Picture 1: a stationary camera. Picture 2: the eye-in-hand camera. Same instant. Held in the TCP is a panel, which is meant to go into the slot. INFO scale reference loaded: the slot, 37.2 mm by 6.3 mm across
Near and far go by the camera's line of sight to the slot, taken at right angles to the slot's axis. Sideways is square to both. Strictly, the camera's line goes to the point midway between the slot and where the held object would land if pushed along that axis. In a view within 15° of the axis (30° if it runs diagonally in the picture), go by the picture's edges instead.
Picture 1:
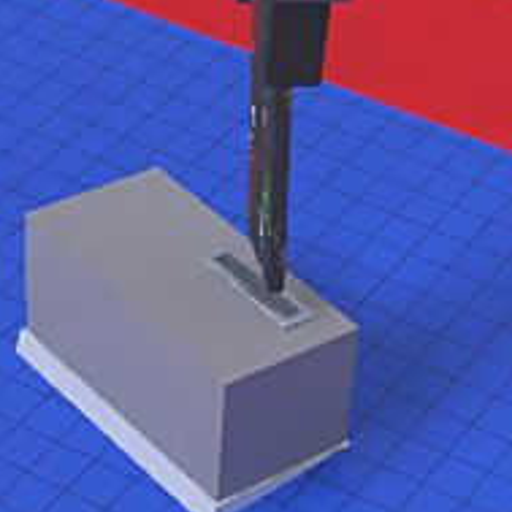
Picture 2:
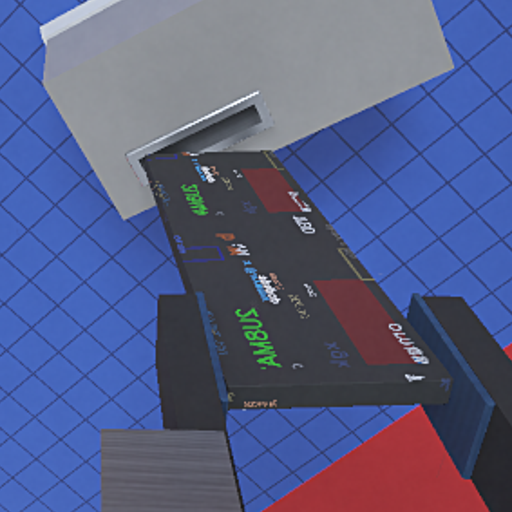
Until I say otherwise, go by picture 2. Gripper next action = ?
Tilt the panel's back end 3 degrees to the left, pivoting on its leading end. Roll it 28 degrees anticlockwise, as seen from its back end. Move the panel 2 mm nearer to the camera. Then guide it straight in.
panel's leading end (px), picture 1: (265, 259)
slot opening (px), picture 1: (257, 284)
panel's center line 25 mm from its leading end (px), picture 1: (267, 190)
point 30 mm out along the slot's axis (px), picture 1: (263, 203)
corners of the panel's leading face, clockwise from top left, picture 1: (246, 229), (262, 227), (284, 292), (268, 293)
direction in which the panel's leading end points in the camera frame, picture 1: [-0.08, 0.75, 0.66]
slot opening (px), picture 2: (199, 141)
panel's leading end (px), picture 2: (207, 160)
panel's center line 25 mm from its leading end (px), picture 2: (229, 199)
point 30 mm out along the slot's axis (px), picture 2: (219, 188)
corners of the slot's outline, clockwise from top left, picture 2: (137, 159), (254, 104), (262, 121), (147, 176)
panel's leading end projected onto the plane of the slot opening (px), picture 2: (202, 147)
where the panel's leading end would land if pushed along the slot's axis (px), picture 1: (263, 282)

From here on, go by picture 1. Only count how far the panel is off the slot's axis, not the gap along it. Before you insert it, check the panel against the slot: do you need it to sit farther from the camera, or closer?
Closer

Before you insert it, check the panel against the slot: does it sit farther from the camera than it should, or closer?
Farther
